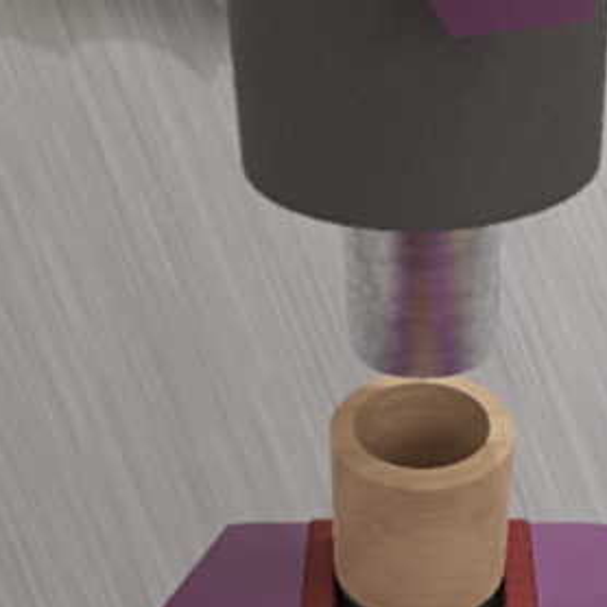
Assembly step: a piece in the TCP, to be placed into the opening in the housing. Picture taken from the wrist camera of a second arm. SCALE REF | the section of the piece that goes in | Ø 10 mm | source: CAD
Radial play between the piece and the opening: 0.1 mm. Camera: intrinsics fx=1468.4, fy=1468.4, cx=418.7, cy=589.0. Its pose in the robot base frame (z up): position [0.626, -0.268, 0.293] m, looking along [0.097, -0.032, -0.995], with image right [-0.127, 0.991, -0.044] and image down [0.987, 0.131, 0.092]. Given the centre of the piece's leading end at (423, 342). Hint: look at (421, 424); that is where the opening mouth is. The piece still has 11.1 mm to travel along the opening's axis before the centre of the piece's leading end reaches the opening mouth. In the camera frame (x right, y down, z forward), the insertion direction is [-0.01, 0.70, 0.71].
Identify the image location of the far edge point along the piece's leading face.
(424, 308)

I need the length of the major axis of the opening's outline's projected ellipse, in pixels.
138

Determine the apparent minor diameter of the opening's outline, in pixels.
87

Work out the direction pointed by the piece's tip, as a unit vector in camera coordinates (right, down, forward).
[0.01, 0.78, 0.63]

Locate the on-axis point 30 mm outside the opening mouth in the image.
(428, 30)

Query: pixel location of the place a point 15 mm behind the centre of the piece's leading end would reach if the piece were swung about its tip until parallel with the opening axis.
(427, 133)

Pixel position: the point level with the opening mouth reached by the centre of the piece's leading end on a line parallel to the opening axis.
(421, 469)

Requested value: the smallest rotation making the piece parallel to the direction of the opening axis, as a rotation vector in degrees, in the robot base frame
[-2, 6, -1]

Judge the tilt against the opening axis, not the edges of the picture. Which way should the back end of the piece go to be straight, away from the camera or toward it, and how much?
Toward the camera, 6.2 degrees.

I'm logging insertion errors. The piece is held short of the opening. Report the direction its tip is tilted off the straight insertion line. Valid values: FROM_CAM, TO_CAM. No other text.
TO_CAM

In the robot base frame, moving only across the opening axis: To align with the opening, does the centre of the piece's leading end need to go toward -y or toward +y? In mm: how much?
0.6 mm -y

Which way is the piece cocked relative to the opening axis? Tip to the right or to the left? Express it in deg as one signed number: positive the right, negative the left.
1.5

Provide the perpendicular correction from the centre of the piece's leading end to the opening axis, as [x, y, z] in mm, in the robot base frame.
[-3.2, -0.6, -3.9]

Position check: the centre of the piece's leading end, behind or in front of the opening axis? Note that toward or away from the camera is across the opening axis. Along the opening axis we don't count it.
In front

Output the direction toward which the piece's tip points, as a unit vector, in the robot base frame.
[0.83, 0.10, -0.56]

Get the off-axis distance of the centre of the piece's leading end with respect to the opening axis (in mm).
5.1
